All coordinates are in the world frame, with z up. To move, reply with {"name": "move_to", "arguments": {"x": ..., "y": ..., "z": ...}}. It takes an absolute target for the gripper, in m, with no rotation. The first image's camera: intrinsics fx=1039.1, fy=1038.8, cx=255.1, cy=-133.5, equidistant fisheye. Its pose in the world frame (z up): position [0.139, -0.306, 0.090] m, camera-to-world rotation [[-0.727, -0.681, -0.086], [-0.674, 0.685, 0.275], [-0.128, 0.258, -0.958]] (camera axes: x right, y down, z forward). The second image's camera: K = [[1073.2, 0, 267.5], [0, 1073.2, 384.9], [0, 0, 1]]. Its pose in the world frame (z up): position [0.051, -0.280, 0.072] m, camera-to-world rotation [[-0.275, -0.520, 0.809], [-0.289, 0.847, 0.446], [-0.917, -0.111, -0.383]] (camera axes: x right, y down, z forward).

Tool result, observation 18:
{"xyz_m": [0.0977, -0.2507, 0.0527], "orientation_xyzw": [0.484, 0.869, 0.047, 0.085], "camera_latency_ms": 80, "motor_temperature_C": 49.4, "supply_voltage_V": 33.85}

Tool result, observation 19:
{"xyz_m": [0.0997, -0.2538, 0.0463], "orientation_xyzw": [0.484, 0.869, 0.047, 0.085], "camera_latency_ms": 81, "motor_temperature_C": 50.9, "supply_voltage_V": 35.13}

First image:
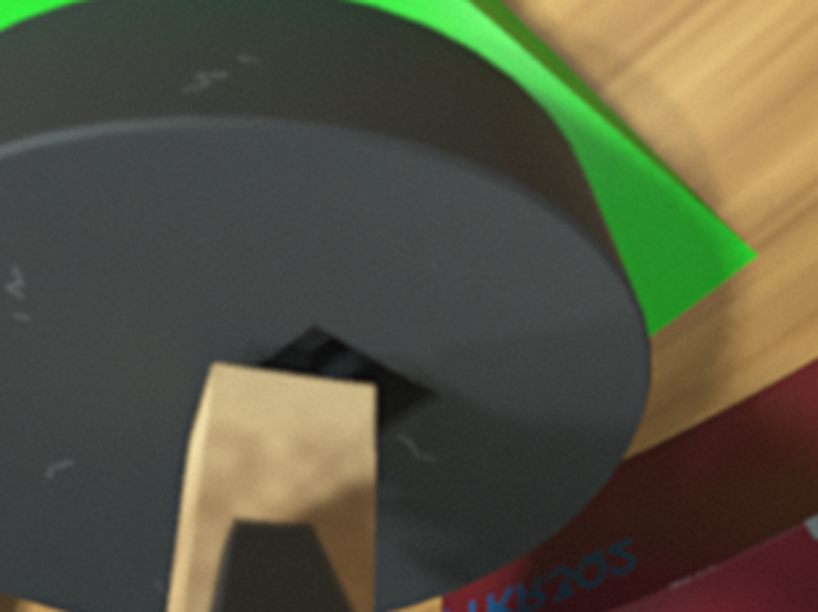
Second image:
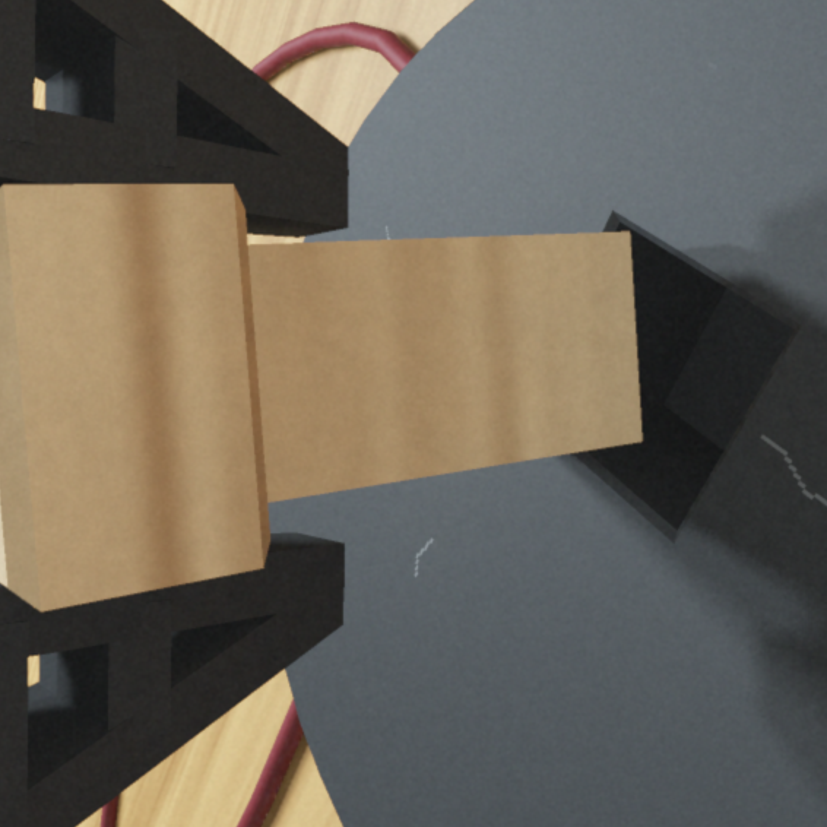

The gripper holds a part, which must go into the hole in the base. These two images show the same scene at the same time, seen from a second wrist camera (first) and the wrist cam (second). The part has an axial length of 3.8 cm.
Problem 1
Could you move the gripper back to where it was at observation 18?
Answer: {"name": "move_to", "arguments": {"x": 0.0977, "y": -0.2507, "z": 0.0527}}
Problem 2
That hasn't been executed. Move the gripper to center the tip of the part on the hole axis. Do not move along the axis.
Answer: {"name": "move_to", "arguments": {"x": 0.0956, "y": -0.2540, "z": 0.0455}}
